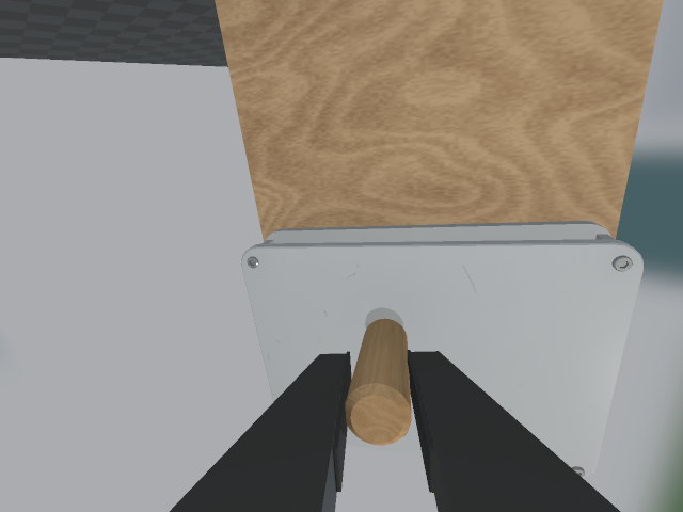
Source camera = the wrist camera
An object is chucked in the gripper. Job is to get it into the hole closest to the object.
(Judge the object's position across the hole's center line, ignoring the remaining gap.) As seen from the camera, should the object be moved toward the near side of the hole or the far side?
far
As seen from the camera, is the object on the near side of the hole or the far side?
near
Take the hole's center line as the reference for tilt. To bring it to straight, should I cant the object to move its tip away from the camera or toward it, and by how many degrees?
Tip toward the camera, 15°
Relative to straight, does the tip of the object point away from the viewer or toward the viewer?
away
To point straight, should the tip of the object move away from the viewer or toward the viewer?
toward
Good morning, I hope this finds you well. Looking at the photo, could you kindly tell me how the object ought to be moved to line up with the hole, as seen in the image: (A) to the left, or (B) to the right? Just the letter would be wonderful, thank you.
A
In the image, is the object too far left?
No
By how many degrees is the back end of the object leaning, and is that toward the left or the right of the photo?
3°, toward the right.
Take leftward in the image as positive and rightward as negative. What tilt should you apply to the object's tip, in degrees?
-3°
